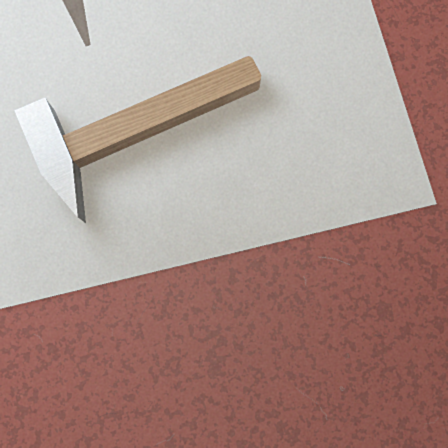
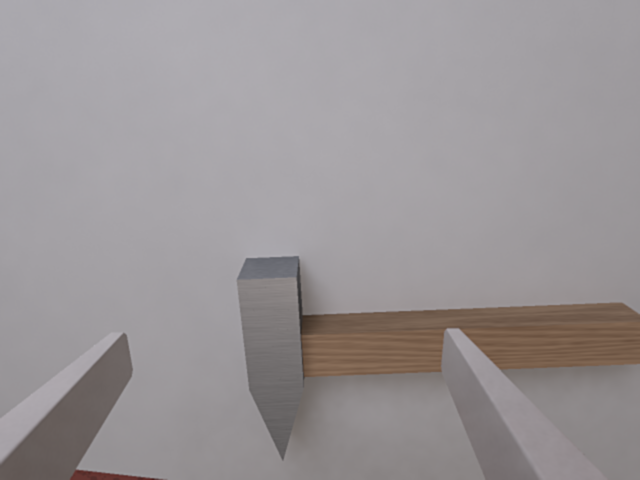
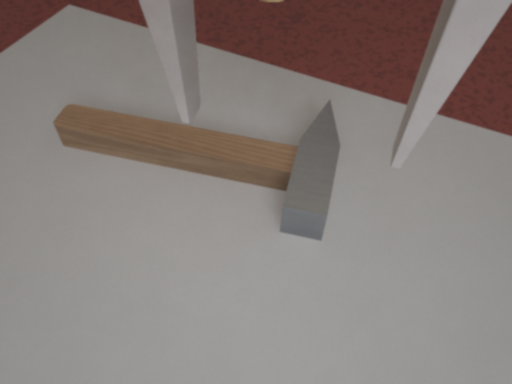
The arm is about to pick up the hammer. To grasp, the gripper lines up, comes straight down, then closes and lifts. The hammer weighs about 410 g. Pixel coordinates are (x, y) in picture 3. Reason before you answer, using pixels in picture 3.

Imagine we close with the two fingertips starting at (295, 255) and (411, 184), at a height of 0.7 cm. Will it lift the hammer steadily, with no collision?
Way in: clear.
The fingers overlap it by 1.8 cm from their tips.
They only catch its edge, so the first finger pushes it aside.
Answer: No
